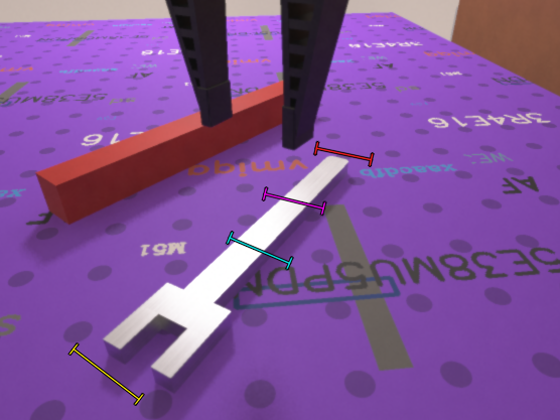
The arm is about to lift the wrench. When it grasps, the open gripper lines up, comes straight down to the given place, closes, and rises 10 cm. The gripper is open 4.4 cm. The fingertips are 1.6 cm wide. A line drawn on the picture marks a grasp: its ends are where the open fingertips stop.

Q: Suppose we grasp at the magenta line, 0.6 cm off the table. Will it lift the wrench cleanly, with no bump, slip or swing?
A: Yes.
